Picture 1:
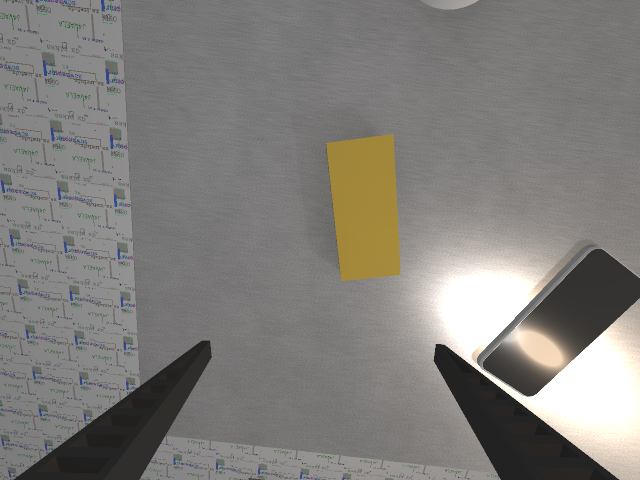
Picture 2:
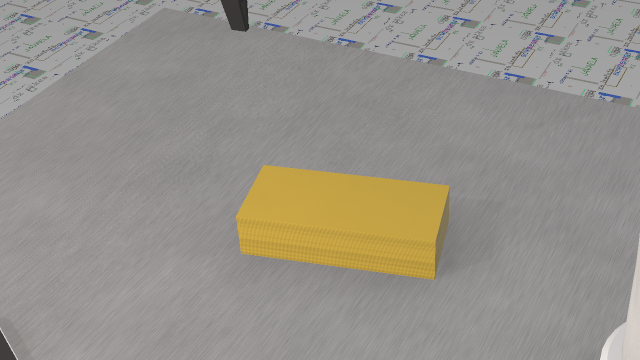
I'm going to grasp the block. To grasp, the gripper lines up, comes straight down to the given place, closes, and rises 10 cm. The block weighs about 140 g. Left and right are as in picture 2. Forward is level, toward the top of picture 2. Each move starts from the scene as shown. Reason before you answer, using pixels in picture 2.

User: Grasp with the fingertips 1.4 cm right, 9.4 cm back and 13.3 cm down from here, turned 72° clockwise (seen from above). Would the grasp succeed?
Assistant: Open fingertips: (233, 284) and (407, 287)
Their height above the table: 0.5 cm
Way in: clear.
Between the pads: nothing. They close 1.0 cm to the side of it.
Answer: No.

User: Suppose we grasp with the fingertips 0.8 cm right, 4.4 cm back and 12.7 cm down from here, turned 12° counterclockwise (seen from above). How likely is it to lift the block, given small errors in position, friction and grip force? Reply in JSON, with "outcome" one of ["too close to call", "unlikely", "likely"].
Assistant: Open fingertips: (291, 275) and (323, 172)
Their height above the table: 1.1 cm
Way in: clear.
The fingers overlap it by 1.7 cm from their tips.
Width at the pads: 5.1 cm
Once gripped, the pads press on it head-on.
Weight: about 140 g
Center of mass: (345, 219), 2.2 cm horizontally from the middle of where it's gripped
The pads can hold that.
Answer: {"outcome": "likely"}
